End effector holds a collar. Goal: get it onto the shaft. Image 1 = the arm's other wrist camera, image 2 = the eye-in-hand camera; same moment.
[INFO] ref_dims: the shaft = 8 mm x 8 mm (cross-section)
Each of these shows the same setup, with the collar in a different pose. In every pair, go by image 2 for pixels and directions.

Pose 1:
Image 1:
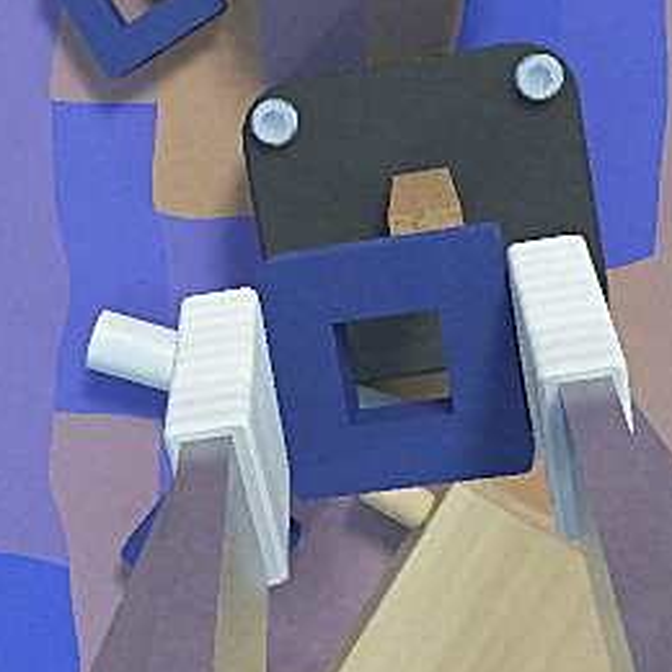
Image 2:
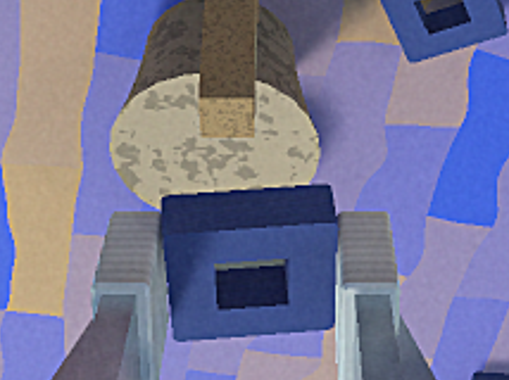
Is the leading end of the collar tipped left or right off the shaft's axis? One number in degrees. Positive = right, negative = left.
-6

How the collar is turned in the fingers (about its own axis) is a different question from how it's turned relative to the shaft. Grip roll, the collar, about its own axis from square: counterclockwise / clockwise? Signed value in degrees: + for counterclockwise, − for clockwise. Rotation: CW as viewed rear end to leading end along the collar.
0

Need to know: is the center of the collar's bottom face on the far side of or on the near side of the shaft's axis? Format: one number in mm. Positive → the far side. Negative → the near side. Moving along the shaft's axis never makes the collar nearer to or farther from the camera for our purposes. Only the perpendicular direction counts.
-6

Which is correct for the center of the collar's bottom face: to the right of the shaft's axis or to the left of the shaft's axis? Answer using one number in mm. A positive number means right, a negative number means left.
4
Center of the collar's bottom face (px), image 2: (248, 244)
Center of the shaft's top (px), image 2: (226, 118)

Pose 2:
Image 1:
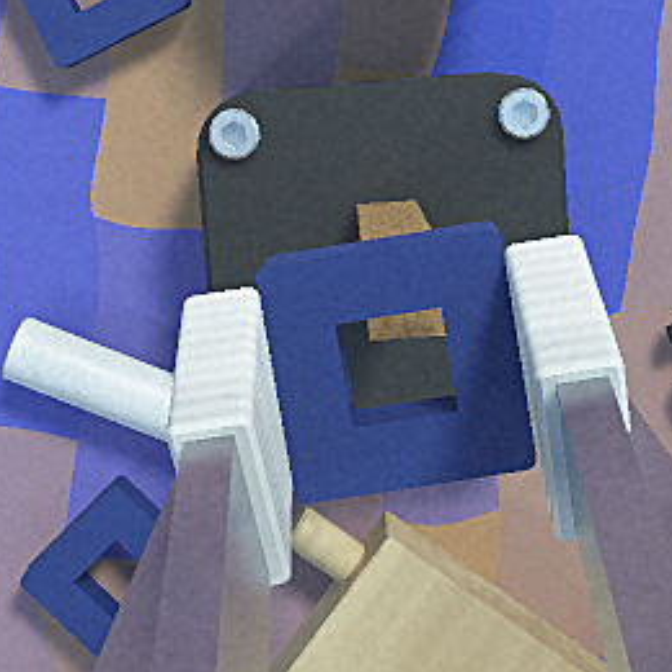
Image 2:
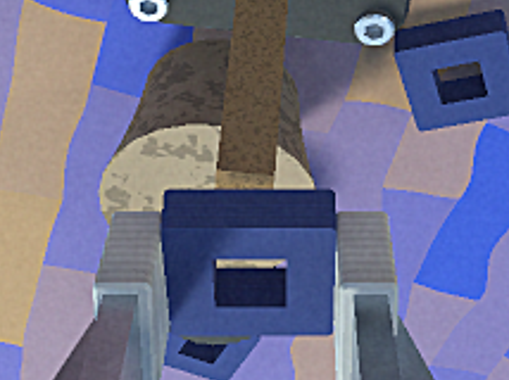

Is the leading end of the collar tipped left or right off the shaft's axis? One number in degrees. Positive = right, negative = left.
-3

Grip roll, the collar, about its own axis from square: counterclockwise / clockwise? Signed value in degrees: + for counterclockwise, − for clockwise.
0

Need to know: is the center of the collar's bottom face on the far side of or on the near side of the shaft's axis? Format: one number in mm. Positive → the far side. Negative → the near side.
-3

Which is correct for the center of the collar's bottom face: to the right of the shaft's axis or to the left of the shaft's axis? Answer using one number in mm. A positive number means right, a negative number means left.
2
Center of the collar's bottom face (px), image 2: (251, 244)
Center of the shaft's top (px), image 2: (243, 193)

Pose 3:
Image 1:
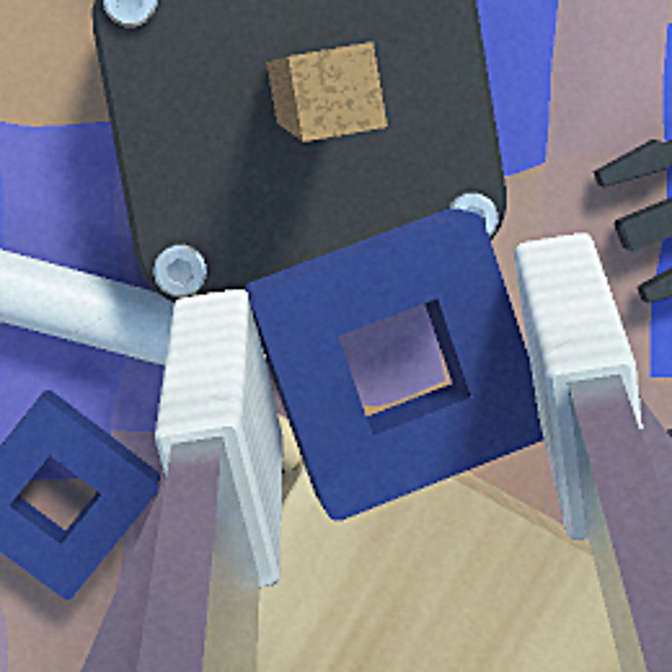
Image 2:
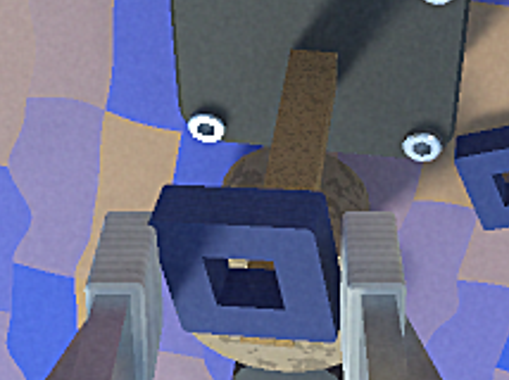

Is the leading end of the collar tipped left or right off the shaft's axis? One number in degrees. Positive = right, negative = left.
5

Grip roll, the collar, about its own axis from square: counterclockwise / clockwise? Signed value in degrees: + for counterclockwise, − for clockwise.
10

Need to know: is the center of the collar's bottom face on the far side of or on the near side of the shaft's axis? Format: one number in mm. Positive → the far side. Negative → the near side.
-24

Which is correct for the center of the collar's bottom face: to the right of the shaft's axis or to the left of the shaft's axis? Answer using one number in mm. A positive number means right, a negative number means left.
-3
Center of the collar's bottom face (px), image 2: (257, 244)
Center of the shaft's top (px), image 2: (266, 328)
